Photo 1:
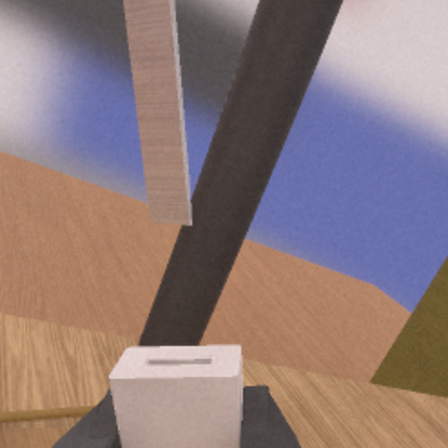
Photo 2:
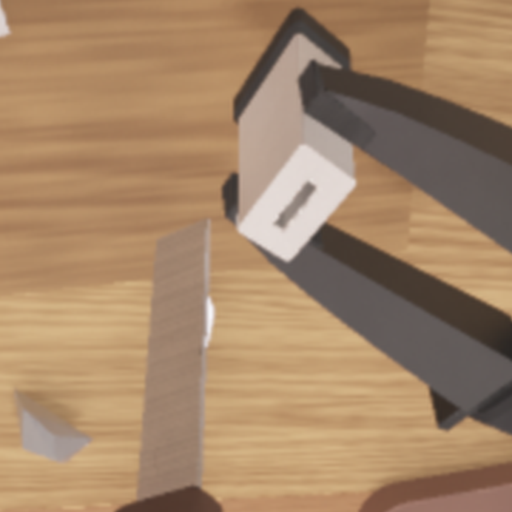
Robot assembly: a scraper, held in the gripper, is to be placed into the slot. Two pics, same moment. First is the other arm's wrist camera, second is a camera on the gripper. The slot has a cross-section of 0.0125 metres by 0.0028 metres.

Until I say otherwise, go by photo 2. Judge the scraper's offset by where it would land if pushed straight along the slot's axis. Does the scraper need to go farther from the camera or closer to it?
Farther from the camera, by 11 mm.
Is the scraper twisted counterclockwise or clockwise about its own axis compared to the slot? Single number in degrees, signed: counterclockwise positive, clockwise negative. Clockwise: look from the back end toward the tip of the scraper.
-30
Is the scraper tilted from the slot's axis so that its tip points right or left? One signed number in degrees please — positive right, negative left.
0
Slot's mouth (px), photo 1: (178, 360)
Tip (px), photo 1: (171, 223)
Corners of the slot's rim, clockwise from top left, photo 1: (148, 358), (211, 357), (209, 363), (145, 364)
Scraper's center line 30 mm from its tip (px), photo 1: (155, 65)
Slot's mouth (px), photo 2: (295, 207)
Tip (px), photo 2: (182, 230)
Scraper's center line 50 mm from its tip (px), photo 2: (171, 444)
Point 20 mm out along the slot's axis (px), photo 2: (297, 273)
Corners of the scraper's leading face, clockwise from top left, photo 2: (156, 239), (207, 217), (209, 220), (158, 242)
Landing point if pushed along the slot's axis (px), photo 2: (186, 154)
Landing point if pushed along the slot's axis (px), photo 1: (180, 317)
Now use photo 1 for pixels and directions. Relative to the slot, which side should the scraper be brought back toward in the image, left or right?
Left
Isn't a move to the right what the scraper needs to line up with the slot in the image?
No
